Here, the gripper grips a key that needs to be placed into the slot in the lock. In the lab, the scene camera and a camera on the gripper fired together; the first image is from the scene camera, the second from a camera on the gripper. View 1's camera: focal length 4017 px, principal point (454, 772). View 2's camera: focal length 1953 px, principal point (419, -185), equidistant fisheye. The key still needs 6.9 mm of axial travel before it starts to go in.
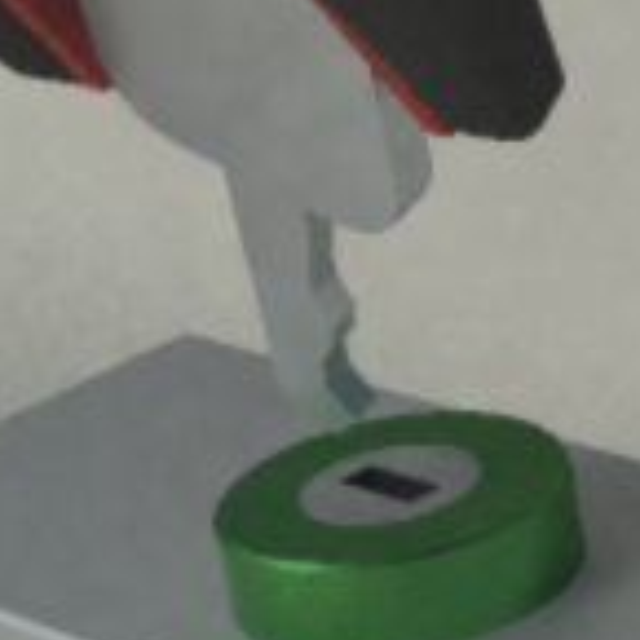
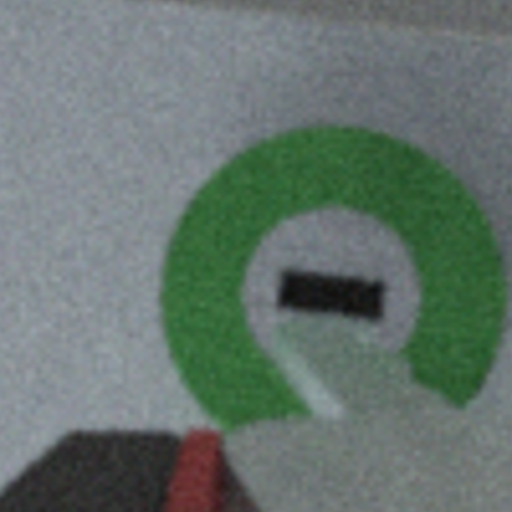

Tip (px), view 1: (337, 417)
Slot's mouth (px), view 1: (390, 484)
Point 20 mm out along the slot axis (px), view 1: (341, 235)
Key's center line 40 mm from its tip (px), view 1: (240, 25)
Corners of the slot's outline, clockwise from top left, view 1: (337, 482), (371, 465), (443, 487), (410, 504)
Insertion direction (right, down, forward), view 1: [0.17, 0.87, 0.46]
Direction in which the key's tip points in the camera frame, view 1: [0.13, 0.57, 0.81]
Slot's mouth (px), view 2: (331, 294)
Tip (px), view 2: (316, 331)
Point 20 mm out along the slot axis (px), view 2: (308, 268)
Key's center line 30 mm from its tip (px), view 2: (432, 460)
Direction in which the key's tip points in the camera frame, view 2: [-0.28, -0.01, 0.96]
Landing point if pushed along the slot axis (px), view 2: (324, 338)
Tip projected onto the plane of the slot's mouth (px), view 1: (354, 502)

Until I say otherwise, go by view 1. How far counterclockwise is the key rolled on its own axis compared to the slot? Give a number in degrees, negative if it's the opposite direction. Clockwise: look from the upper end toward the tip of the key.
6

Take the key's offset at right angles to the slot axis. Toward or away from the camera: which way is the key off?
Toward the camera

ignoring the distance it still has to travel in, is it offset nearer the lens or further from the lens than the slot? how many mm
nearer the lens, 1.9 mm

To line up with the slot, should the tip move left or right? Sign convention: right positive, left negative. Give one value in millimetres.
2.9

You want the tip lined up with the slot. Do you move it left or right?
Right

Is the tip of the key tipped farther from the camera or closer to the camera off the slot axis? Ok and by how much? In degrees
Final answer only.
Farther, 27°

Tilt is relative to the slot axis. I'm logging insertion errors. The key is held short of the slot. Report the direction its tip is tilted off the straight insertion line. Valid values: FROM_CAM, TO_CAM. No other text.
FROM_CAM
